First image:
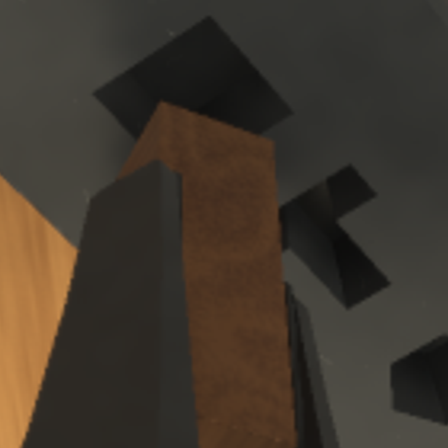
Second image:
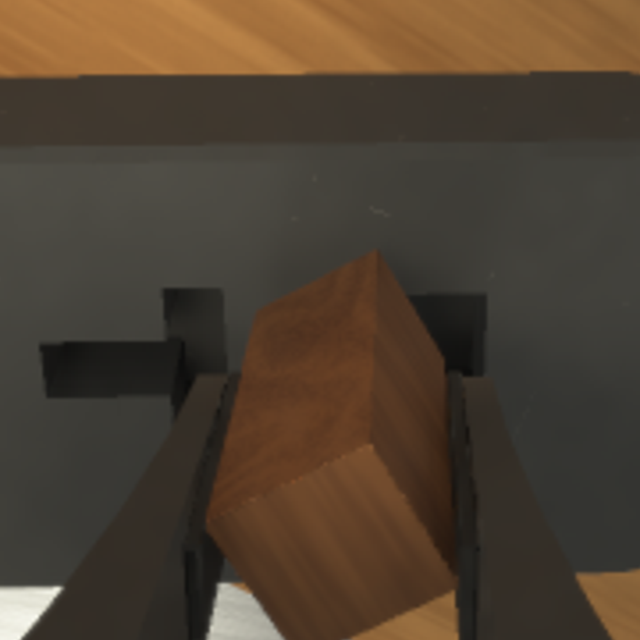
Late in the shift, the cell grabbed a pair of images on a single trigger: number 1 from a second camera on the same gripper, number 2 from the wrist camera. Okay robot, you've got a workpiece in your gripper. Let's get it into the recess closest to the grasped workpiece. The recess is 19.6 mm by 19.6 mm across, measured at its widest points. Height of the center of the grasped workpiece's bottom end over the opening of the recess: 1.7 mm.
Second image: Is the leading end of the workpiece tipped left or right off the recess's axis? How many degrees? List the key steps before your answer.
Leading end at [350, 335]
30 mm back along its center line: [340, 468]
If it were straight, that would be at [353, 494]
The difference has a component of 11.6 px left
At about 10.27 px/mm, that's 11.6 / 10.27 = 1.1 mm
Its rear end leans asin(1.1 / 30) = 2° that way, so its leading end points right
Final answer: Right, 2°

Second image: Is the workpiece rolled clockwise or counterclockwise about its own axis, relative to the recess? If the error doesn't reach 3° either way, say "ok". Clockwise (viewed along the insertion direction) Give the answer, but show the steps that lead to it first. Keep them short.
Across its leading end, its midline runs from [291, 365] to [411, 304]
Matched to the recess, that would run from [281, 334] to [419, 335]
So it's rolled about 29° counterclockwise
Final answer: Counterclockwise

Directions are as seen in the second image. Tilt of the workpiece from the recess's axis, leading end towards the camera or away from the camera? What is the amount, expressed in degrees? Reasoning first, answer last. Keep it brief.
If it were straight, the workpiece would be seen about 31° from end-on
It's seen about 26° from end-on
Its rear end leans 31 - 26 = 5° towards the camera, so its leading end points away from the camera
Final answer: Away, 5°

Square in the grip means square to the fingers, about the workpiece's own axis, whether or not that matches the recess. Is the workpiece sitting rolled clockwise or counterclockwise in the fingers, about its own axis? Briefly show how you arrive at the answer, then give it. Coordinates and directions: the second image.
Across its leading end, its midline runs from [291, 365] to [411, 304]
Square in the fingers, that would run from [281, 334] to [419, 335]
So it's rolled about 29° counterclockwise
Final answer: Counterclockwise

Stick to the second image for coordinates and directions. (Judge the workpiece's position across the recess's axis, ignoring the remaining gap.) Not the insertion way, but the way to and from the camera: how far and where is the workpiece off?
5.6 mm too close to the camera

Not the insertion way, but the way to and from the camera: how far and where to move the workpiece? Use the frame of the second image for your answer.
5.6 mm farther from the camera

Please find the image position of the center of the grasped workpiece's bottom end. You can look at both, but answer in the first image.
[191, 162]

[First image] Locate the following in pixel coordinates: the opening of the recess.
[194, 103]

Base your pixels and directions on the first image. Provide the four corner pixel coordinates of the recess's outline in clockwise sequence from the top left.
[91, 93], [210, 14], [294, 112], [179, 185]

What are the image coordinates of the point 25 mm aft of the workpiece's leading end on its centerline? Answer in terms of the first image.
[190, 315]

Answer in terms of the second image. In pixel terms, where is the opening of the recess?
[405, 364]

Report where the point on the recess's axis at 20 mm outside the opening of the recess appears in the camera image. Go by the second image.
[414, 464]

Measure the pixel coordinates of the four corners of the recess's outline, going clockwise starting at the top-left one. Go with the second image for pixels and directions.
[323, 295], [487, 293], [482, 428], [326, 432]

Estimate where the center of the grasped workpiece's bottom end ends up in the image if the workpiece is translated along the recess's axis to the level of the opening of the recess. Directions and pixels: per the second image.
[350, 327]

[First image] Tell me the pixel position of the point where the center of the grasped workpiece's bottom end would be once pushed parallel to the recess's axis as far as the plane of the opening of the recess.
[191, 154]

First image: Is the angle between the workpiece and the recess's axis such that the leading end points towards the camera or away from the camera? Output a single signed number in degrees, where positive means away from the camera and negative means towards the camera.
-5

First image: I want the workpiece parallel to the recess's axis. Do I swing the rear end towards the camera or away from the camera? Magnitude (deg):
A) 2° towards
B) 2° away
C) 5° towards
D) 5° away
C
